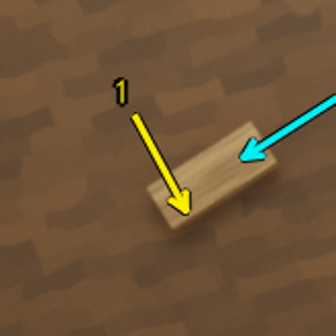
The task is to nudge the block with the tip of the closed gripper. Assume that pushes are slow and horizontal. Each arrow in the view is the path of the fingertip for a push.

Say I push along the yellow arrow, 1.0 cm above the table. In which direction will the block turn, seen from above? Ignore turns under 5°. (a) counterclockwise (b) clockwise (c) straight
a
